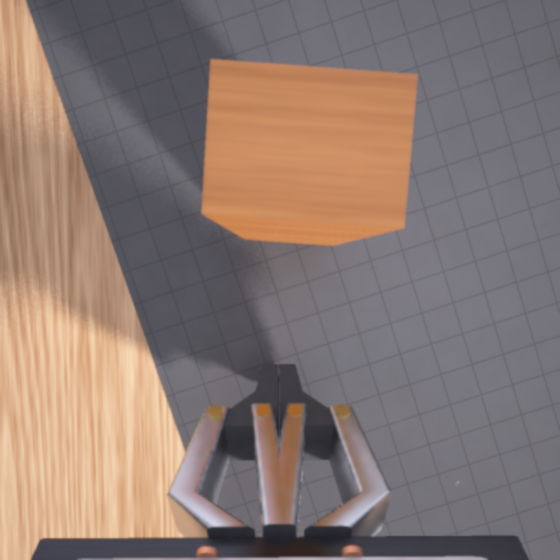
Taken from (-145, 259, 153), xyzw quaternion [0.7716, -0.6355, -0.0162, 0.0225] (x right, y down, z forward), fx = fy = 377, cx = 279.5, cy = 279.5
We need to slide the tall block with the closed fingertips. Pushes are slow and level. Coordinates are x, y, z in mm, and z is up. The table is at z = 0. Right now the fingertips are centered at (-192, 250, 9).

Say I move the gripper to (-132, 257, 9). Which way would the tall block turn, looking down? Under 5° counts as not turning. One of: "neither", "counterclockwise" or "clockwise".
neither

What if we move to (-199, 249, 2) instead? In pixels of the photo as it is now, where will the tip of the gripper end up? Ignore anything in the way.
(278, 392)
